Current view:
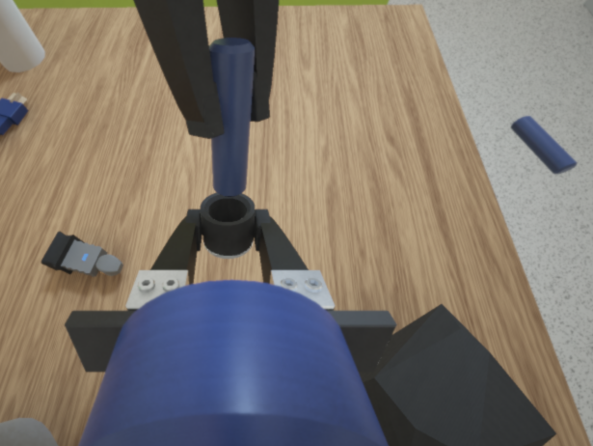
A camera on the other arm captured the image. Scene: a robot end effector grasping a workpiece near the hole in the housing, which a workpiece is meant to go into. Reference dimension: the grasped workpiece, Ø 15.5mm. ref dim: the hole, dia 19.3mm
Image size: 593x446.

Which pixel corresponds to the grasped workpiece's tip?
(229, 188)

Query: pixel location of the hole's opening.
(227, 206)

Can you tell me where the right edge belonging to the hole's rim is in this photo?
(246, 206)

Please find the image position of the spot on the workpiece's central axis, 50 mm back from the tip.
(230, 71)

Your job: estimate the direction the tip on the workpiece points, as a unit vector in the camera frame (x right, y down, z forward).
[0.00, 0.73, 0.68]

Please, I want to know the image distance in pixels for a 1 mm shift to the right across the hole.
2.0

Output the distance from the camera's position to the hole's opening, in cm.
14.0 cm

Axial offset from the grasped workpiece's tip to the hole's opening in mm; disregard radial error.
11.8 mm

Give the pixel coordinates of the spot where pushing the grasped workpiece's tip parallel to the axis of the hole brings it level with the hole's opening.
(229, 208)

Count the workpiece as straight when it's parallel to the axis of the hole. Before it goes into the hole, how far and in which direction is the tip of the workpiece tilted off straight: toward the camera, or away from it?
2° away from the camera

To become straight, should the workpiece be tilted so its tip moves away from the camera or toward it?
It should be tilted so its tip moves toward the camera.

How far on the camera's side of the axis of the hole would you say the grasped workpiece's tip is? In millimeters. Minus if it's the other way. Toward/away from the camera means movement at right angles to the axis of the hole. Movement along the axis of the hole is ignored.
1.4

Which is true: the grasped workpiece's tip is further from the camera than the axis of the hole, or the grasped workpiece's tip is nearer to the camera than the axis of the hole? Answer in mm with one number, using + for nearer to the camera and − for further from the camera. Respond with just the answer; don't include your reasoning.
1.4
